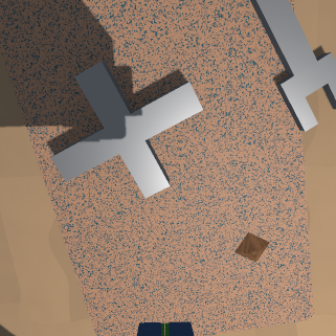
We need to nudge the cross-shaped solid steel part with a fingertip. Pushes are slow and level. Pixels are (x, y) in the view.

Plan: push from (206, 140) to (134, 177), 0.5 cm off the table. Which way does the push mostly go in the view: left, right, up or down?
left

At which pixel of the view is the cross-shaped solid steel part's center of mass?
(126, 132)

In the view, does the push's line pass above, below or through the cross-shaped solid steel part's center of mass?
Below it

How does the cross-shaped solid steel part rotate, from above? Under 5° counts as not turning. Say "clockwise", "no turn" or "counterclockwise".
clockwise
